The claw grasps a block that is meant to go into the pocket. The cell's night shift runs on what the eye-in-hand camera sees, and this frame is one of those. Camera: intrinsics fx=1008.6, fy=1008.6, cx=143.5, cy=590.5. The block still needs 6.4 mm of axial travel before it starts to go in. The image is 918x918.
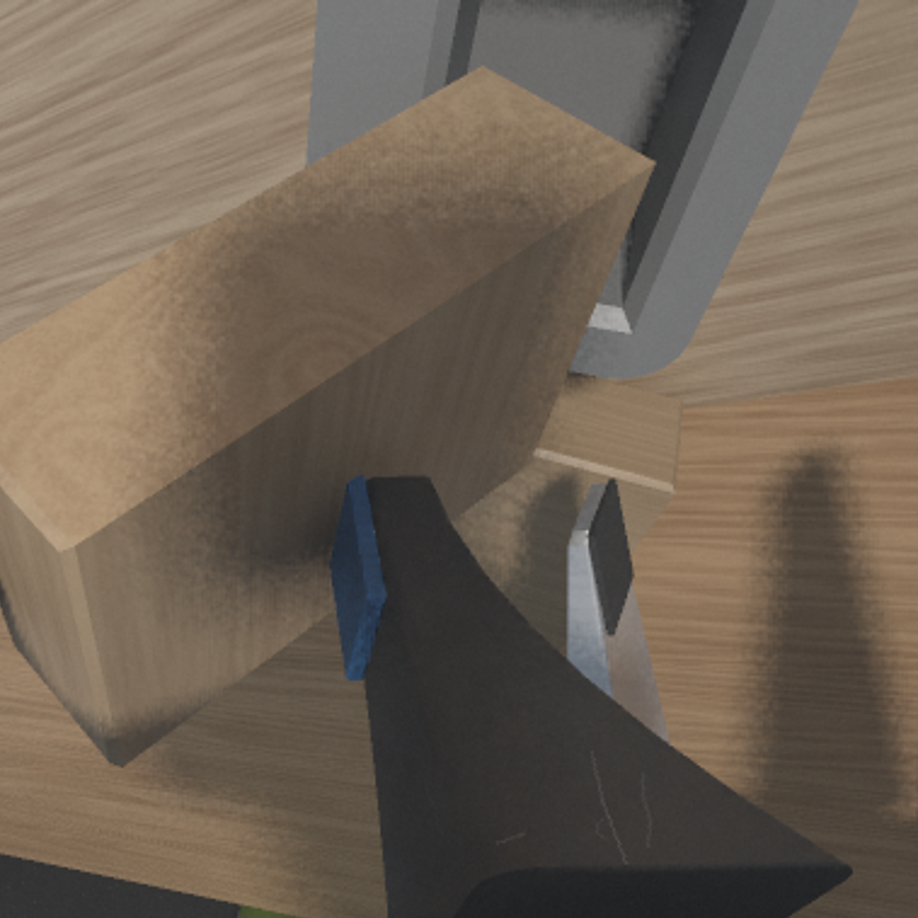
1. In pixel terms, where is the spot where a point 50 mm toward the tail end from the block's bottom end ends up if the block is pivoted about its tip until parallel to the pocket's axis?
[433, 624]
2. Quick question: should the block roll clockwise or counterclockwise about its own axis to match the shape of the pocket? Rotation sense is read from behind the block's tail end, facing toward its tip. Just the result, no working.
counterclockwise
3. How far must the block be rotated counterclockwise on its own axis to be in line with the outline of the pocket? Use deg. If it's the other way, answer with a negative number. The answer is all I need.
+1.9
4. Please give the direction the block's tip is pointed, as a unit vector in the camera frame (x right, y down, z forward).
[0.79, -0.55, 0.28]
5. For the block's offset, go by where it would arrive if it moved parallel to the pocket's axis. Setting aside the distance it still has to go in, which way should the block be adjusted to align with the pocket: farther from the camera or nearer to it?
Nearer
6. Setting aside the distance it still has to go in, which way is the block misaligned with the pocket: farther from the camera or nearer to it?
Farther
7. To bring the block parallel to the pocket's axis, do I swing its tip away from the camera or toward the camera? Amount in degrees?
away, 0.1 degrees
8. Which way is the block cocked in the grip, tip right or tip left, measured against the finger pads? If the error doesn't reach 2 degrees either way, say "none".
right
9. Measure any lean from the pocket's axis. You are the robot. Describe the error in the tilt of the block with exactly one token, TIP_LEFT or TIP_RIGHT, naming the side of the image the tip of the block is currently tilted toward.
TIP_RIGHT
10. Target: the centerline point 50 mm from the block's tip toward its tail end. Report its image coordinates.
[186, 505]
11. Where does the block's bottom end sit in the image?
[514, 284]
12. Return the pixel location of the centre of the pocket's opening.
[565, 112]
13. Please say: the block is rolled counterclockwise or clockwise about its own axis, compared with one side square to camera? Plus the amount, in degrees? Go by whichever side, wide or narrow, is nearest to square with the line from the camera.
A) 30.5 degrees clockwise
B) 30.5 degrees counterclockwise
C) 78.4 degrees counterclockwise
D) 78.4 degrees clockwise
B
